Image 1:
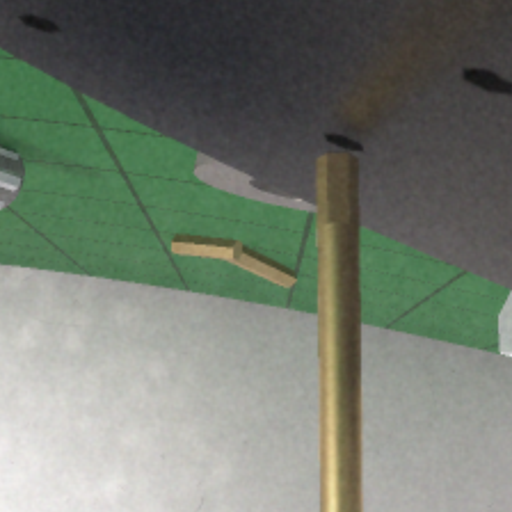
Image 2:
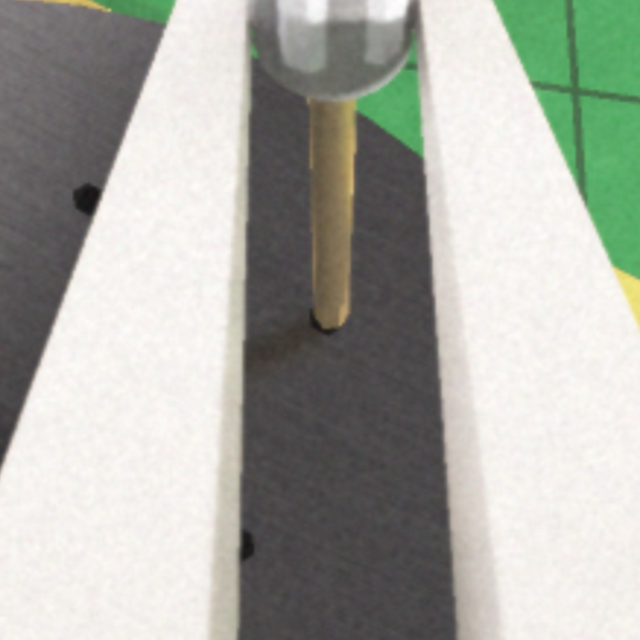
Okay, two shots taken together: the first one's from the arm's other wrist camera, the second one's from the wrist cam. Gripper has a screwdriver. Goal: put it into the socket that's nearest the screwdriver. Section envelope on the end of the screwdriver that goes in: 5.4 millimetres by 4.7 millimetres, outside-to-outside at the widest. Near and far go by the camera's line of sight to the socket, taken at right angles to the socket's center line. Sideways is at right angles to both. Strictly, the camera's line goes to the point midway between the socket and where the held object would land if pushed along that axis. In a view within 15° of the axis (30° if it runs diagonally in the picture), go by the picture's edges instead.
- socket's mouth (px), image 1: (343, 142)
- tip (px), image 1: (337, 156)
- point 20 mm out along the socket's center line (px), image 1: (290, 279)
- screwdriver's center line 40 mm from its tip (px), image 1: (340, 456)
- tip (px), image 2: (331, 314)
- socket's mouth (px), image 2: (325, 318)
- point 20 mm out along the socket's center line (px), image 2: (372, 269)
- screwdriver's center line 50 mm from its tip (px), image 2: (332, 180)
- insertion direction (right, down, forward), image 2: [-0.35, 0.56, 0.75]
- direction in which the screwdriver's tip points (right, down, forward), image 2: [0.00, 0.56, 0.83]
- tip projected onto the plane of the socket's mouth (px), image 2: (326, 319)
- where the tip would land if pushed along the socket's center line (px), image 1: (343, 141)

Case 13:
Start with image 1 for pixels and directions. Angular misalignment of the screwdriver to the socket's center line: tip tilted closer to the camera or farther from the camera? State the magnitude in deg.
farther, 4°

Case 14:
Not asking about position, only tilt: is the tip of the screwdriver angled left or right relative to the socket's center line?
left

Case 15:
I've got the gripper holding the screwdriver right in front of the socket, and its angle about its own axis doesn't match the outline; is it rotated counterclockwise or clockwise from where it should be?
It's rotated 21° counterclockwise from where it should be.

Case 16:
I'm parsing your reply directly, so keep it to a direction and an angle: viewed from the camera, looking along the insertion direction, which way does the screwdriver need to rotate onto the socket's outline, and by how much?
clockwise 21°
